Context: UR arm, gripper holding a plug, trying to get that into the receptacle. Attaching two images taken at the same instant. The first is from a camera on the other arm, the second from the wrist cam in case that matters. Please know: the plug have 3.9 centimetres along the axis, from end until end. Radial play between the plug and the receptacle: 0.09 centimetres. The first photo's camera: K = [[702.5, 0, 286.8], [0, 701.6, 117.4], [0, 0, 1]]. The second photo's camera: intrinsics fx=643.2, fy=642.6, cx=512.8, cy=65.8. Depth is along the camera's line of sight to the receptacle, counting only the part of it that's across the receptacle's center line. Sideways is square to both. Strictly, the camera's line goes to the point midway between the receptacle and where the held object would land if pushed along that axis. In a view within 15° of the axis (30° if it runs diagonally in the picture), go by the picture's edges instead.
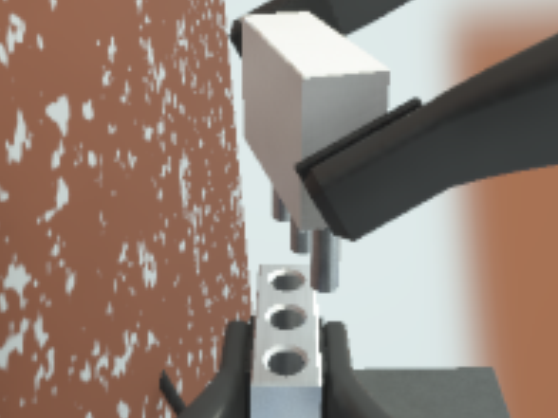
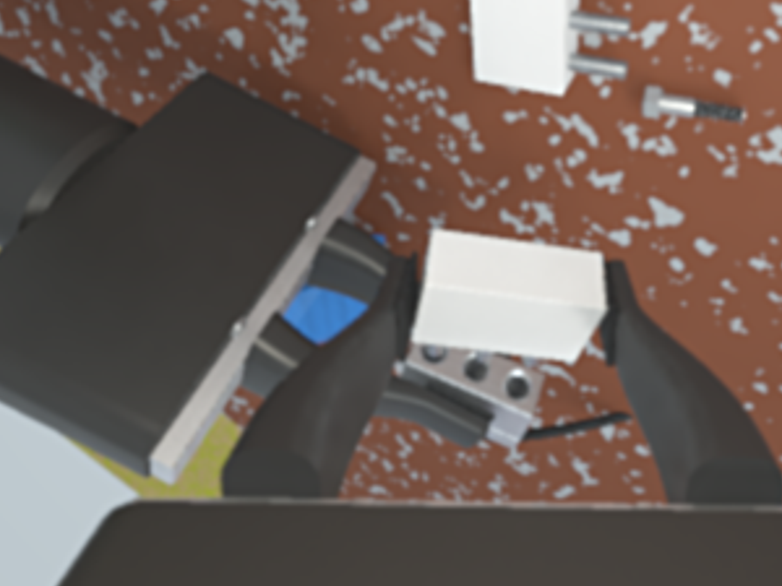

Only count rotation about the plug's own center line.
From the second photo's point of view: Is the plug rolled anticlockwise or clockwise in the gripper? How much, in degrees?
clockwise, 1°

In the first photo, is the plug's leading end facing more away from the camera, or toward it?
away
